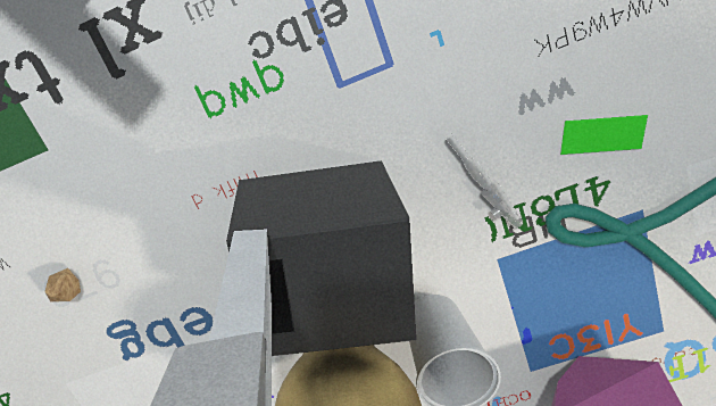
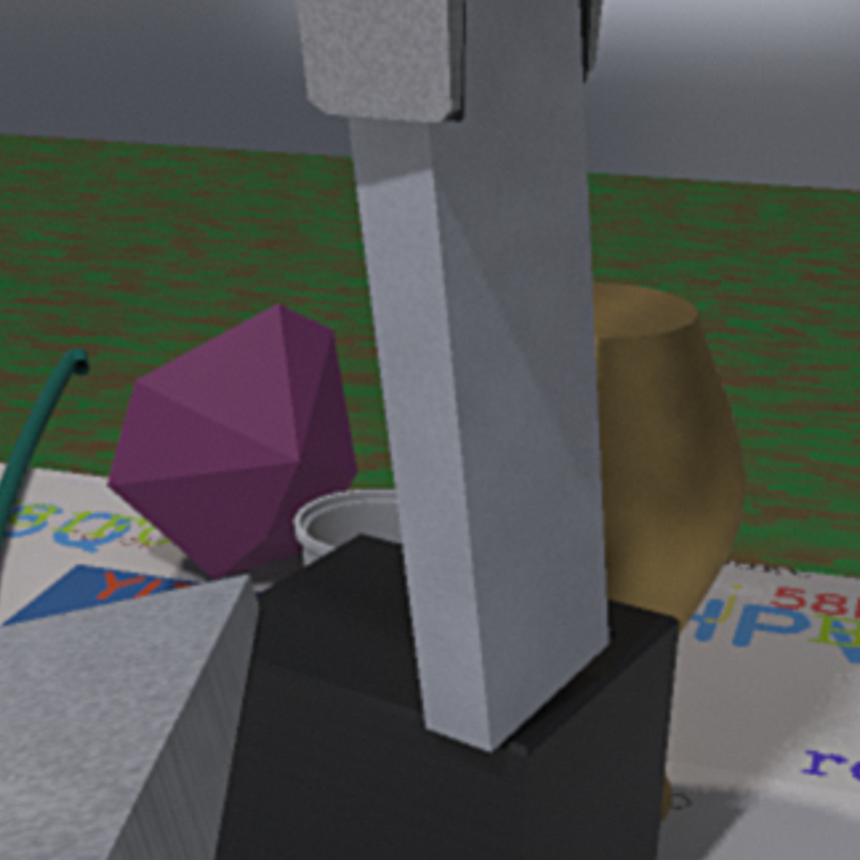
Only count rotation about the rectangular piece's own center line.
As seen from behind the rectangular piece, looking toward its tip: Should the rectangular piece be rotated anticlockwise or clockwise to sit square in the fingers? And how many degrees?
anticlockwise, 10 degrees
